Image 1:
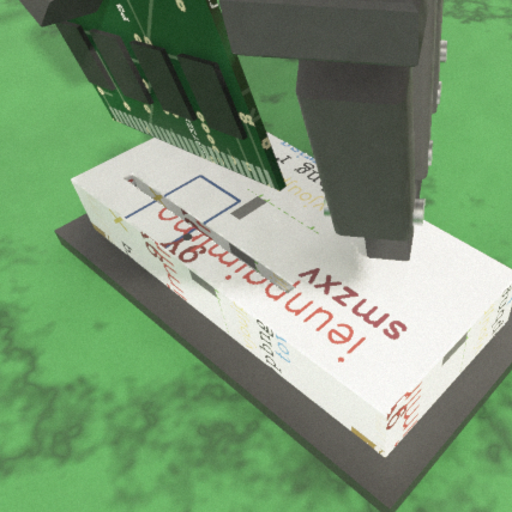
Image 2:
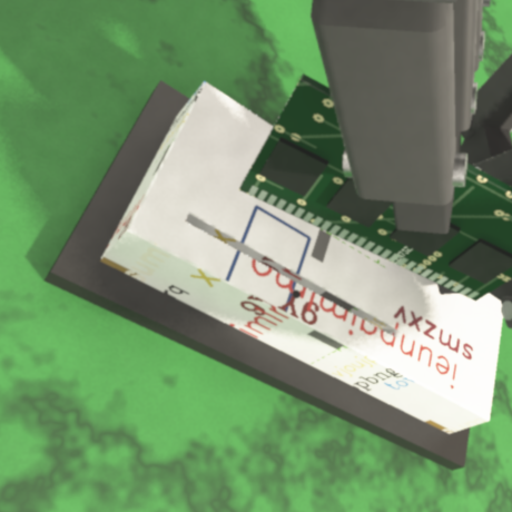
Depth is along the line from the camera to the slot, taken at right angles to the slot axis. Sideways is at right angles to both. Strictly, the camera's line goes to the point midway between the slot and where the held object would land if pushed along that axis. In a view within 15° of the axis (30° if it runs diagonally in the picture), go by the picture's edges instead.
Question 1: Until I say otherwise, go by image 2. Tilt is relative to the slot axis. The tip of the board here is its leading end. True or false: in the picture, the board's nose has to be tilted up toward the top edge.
True
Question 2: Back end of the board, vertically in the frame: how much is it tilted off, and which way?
6°, up
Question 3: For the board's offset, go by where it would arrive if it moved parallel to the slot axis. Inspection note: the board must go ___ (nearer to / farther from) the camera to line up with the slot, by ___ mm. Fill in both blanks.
Nearer to, 1.9 mm
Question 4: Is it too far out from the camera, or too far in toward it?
Too far out from the camera, 1.9 mm.
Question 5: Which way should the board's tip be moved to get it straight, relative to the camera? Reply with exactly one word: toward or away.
toward
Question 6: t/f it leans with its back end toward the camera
true
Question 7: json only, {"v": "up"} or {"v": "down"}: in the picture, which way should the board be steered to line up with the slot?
{"v": "up"}
